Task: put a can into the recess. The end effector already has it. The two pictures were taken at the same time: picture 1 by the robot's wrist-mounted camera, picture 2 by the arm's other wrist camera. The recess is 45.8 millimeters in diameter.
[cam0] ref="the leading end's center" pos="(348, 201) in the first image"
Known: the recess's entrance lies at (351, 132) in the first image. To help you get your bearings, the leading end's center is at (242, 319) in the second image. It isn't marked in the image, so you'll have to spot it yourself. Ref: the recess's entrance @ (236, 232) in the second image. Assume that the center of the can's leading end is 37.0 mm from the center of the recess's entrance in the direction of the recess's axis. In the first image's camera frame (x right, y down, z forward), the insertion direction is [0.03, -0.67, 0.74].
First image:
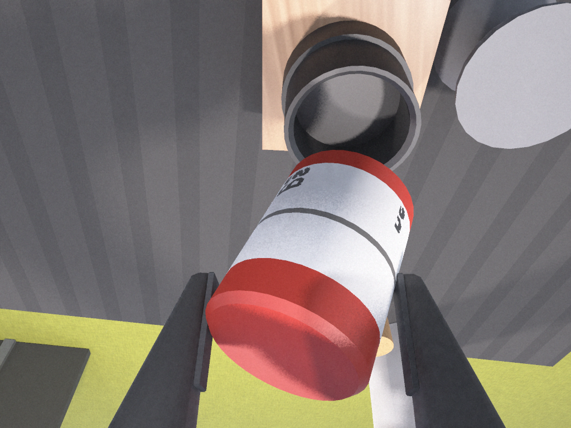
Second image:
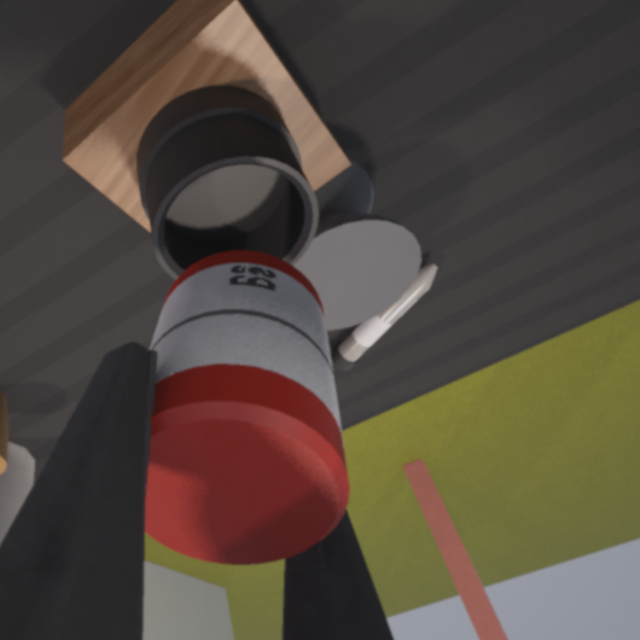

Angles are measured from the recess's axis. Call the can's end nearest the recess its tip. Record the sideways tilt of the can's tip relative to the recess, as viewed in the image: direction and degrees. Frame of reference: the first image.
Right, 20°

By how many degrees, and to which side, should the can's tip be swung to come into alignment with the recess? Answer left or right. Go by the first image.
20 degrees, left

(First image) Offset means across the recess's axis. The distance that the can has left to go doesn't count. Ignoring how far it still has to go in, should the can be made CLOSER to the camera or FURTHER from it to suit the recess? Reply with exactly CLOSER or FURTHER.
CLOSER

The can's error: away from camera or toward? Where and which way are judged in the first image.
Away from the camera.

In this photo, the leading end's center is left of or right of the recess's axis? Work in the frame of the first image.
Left

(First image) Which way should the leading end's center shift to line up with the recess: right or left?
Right

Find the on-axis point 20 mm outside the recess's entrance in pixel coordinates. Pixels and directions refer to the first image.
(356, 161)

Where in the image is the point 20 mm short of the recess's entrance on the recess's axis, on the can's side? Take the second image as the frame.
(249, 274)

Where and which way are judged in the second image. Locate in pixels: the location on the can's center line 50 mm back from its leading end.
(231, 460)

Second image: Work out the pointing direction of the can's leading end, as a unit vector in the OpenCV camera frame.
[0.11, -0.54, 0.84]

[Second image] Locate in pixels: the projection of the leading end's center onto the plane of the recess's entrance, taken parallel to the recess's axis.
(219, 234)

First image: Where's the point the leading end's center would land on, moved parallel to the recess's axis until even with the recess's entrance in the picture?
(341, 141)

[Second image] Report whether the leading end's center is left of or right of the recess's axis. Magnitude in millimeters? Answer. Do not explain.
Left, 5 mm

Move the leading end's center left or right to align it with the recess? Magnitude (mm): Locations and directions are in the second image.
Right, 5 mm
